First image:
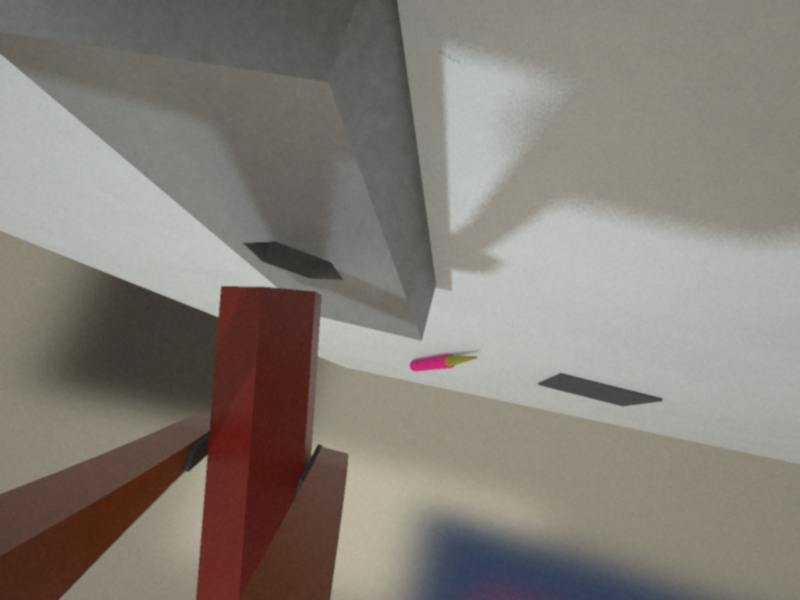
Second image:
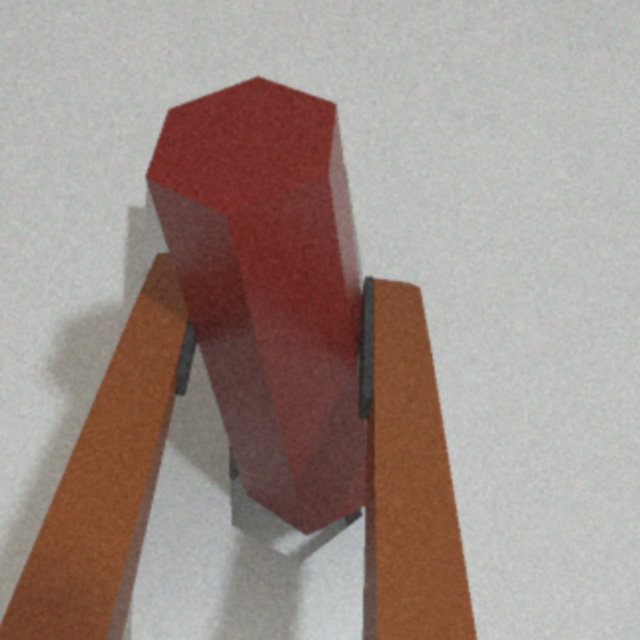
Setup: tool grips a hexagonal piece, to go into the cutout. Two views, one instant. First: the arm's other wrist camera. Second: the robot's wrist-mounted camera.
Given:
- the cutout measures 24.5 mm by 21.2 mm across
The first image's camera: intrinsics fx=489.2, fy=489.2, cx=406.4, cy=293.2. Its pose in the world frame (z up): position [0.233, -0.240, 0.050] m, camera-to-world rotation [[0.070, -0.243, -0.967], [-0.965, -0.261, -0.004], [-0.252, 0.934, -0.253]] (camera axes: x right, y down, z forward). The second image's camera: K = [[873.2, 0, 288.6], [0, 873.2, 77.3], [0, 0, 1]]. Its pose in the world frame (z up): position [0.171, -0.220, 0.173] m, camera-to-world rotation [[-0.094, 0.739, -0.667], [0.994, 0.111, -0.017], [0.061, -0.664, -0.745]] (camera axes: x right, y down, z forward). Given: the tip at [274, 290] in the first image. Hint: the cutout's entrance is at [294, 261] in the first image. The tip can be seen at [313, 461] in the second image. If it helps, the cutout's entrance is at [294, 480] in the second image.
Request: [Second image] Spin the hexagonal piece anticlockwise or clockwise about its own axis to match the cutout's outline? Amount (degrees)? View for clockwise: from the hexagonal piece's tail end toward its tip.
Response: 11 degrees anticlockwise
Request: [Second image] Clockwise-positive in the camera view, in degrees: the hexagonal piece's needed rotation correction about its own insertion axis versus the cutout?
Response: -11°
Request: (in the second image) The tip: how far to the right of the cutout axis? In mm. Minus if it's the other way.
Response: 2.4
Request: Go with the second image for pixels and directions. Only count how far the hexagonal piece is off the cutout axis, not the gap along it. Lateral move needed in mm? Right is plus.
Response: -2.4 mm
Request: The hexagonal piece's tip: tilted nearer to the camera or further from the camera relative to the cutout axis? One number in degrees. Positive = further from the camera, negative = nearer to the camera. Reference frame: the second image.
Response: -9
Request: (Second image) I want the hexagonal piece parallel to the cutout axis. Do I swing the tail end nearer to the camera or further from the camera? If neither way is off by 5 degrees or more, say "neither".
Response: Nearer
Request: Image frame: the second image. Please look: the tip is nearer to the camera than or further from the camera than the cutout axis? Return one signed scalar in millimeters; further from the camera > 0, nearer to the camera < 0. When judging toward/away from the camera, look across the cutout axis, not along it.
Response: 1.2
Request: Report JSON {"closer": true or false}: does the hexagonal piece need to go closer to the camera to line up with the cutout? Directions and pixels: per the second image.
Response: {"closer": true}
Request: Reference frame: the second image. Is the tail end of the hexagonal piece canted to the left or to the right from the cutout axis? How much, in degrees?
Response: 13 degrees left
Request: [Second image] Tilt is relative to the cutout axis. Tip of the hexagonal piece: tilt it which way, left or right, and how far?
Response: 13° to the left
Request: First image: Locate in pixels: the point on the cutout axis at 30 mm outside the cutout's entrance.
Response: [251, 389]
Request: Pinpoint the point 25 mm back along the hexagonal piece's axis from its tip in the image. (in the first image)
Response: [266, 401]
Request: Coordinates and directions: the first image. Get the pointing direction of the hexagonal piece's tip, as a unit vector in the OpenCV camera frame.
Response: [0.05, -1.00, 0.07]
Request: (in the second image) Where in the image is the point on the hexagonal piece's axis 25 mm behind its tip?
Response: [293, 368]
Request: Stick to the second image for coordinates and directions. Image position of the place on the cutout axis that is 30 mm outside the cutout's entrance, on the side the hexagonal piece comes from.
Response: [308, 411]
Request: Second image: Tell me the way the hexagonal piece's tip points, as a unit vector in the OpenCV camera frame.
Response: [0.13, 0.79, 0.60]
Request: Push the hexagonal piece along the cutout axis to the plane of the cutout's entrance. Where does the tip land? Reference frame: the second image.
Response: [310, 476]
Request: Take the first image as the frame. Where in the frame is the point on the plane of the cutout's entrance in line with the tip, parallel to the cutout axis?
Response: [284, 260]
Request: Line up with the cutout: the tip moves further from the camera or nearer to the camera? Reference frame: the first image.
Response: Nearer
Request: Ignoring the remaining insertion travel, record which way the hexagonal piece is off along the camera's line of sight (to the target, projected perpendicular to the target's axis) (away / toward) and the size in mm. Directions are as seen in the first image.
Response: Away, 1.4 mm
